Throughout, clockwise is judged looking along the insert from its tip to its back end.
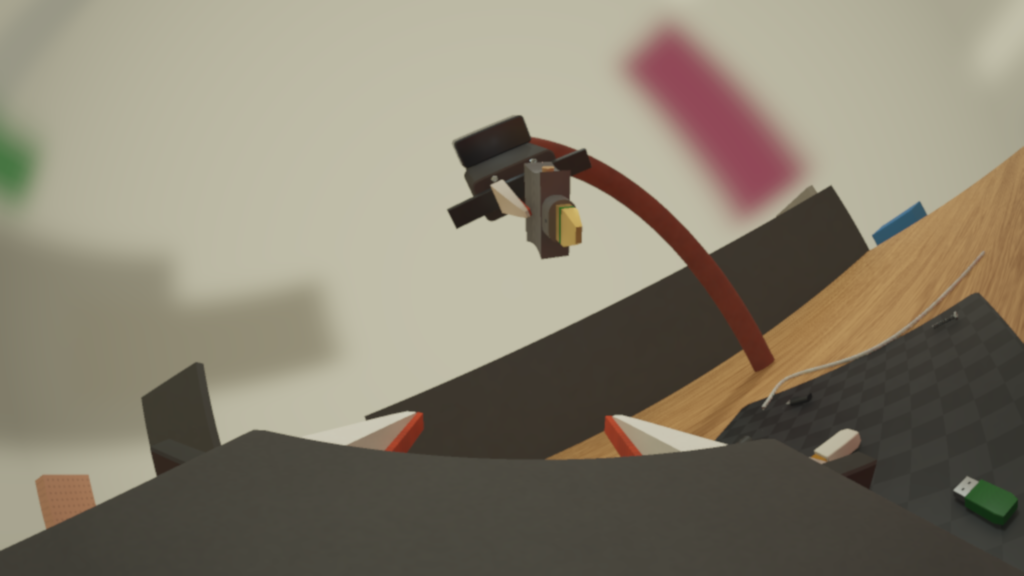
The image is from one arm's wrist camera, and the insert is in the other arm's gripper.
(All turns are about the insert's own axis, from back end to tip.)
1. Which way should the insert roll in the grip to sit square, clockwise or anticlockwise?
Anticlockwise
